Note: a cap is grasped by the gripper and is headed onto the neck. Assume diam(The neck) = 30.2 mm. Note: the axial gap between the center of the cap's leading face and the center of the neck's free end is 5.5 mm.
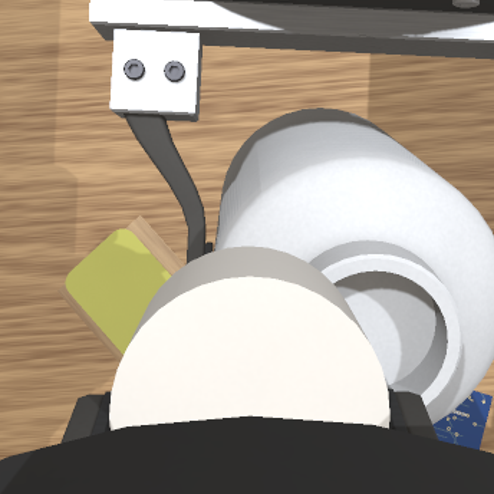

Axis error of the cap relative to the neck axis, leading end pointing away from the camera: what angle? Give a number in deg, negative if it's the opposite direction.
6.3
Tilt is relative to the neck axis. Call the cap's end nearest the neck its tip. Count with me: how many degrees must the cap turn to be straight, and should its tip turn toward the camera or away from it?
6.3 degrees, toward the camera.
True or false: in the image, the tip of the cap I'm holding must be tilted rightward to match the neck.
True
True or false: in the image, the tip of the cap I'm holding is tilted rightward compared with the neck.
False
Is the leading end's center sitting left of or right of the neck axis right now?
Left
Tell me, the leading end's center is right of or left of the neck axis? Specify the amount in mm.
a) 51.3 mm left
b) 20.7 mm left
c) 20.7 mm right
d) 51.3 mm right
b
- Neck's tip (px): (373, 342)
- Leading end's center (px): (248, 358)
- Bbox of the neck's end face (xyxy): [288, 259, 459, 423]
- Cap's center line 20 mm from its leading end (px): (249, 400)
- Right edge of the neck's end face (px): (459, 325)
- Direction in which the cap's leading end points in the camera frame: [-0.01, -0.04, 1.00]
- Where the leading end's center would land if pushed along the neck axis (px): (248, 345)
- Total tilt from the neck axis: 6.5 degrees
